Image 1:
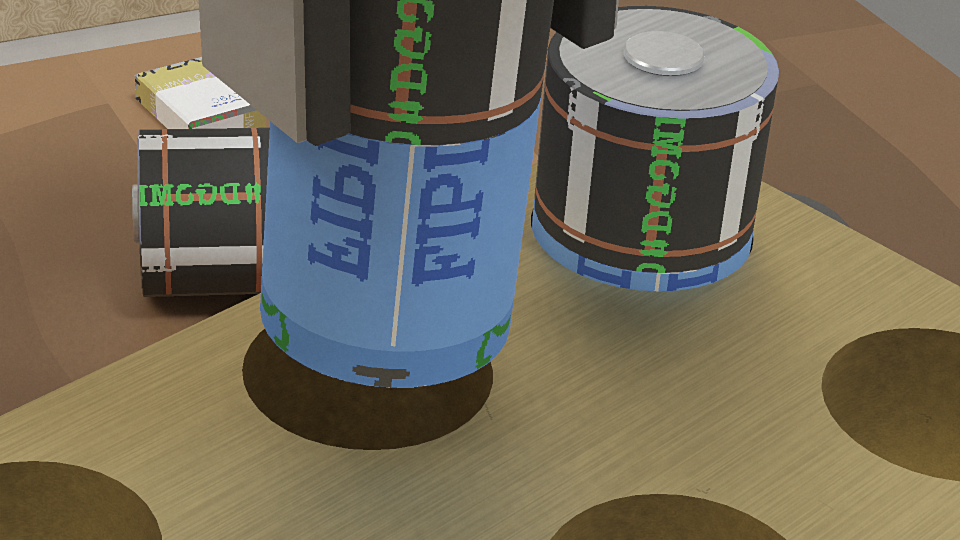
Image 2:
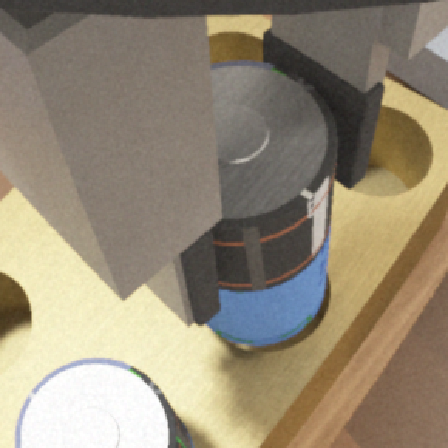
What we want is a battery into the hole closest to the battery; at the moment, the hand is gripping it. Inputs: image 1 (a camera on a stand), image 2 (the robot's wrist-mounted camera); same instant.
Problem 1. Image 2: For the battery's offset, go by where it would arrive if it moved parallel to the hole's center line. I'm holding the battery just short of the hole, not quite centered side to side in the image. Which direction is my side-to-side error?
Leftward.
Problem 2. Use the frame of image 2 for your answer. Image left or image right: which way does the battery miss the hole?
Image left
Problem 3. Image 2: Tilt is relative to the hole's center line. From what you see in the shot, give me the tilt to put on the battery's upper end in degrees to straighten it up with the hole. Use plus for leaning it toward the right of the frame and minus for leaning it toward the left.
2°
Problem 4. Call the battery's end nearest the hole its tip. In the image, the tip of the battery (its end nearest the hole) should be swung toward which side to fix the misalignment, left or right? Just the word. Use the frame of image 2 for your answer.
left
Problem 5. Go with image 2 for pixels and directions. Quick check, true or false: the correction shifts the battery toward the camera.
False
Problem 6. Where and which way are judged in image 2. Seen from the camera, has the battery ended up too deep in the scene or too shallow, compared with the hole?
Too shallow
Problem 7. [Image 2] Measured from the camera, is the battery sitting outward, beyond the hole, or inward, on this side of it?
Inward
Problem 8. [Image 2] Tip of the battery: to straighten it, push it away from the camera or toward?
Toward
